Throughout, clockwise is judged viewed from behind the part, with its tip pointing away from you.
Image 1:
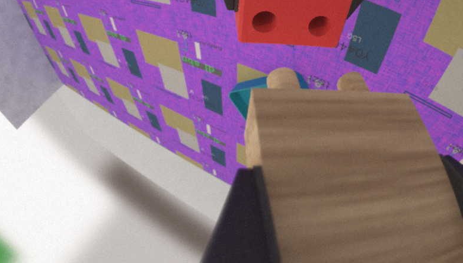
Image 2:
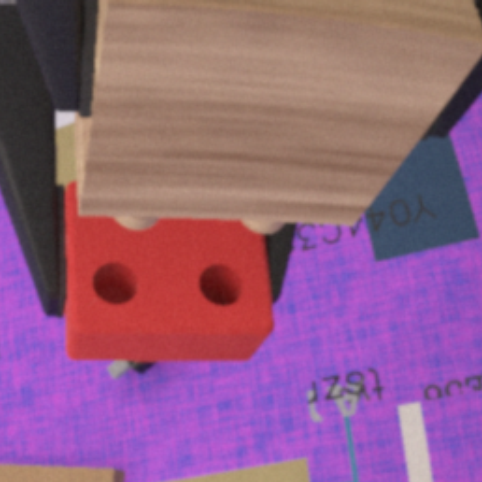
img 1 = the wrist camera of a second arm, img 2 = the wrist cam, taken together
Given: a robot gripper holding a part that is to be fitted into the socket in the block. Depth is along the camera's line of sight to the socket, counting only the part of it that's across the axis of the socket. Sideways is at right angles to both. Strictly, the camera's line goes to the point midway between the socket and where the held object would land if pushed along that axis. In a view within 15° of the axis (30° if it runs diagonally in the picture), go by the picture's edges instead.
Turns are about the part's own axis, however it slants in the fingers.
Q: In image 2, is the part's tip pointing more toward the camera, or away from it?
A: away

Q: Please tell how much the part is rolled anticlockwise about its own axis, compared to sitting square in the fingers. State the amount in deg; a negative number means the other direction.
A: 0
